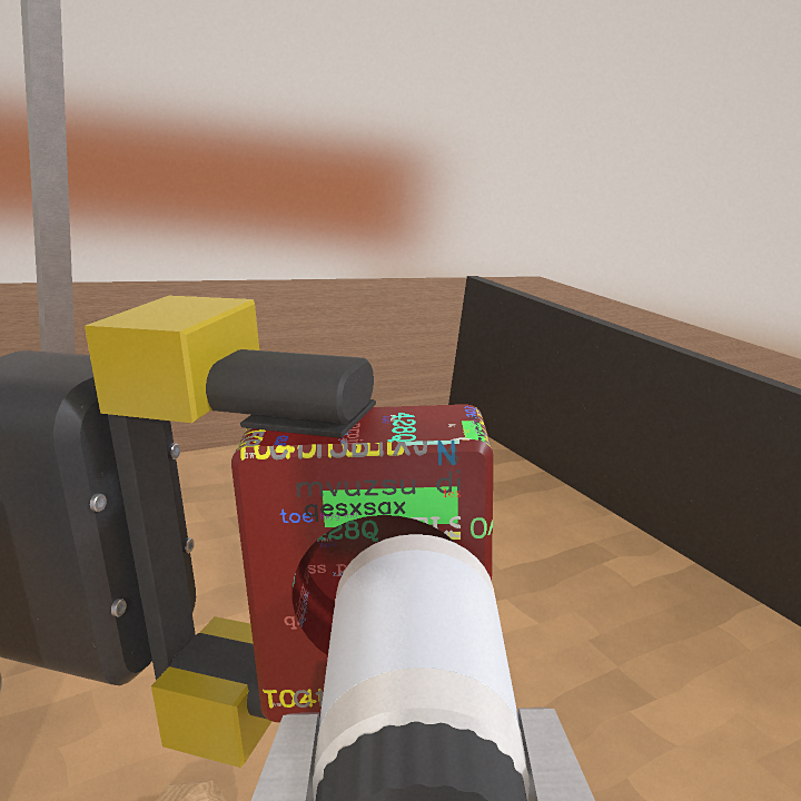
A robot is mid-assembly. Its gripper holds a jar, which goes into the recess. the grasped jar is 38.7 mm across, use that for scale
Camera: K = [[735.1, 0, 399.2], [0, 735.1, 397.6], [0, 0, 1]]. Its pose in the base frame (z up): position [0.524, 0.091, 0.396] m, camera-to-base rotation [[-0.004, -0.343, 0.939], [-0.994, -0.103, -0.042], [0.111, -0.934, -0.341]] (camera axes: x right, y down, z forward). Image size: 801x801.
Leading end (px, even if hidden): [415, 596]
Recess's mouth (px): [385, 597]
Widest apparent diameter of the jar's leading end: 140 px
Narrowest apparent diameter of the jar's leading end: 114 px
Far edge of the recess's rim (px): [386, 672]
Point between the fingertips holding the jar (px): [418, 730]
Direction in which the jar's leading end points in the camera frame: [0.00, -0.38, 0.92]
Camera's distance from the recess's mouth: 19.1 cm
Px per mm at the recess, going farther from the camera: 3.4
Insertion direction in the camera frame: [0.00, -0.34, 0.94]
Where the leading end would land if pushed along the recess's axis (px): [414, 590]

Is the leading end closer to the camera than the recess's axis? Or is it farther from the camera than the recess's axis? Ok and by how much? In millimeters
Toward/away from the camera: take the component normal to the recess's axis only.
Closer, 2 mm

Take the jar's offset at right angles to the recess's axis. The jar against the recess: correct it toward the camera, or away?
away

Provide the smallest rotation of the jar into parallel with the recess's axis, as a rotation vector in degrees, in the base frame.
[0, 2, 0]

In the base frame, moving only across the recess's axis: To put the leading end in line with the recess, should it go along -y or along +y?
+y

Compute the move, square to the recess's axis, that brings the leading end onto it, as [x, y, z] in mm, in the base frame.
[0.0, 7.1, -2.7]

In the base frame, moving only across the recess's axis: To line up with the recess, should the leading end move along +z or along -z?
-z

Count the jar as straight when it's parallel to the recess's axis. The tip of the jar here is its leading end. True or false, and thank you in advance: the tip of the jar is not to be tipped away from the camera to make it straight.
False

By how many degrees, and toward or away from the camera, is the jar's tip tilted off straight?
2 degrees, toward the camera.
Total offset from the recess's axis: 8 mm
